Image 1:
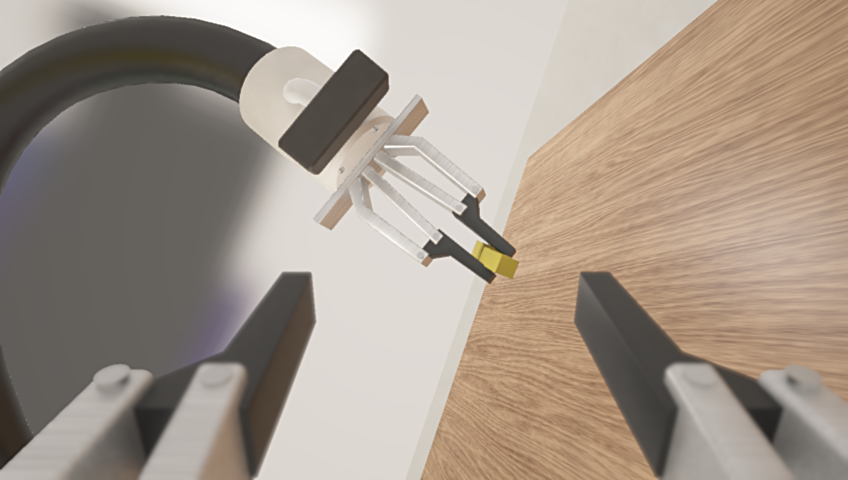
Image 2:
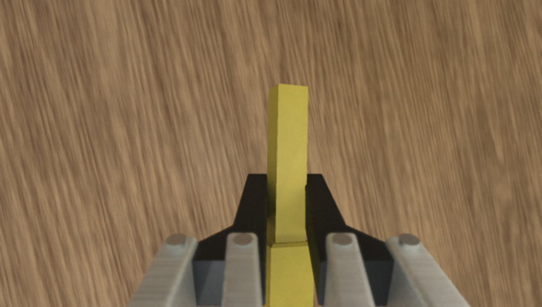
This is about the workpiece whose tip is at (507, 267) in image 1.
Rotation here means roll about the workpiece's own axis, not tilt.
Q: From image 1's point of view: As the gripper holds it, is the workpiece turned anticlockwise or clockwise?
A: anticlockwise

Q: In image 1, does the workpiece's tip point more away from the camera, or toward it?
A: toward

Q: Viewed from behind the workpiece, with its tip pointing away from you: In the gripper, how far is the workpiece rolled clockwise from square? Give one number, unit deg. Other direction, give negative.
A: +18

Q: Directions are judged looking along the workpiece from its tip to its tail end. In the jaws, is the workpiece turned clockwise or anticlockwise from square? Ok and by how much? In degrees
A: anticlockwise, 18°

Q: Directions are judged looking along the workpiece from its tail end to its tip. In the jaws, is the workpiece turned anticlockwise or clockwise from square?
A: clockwise
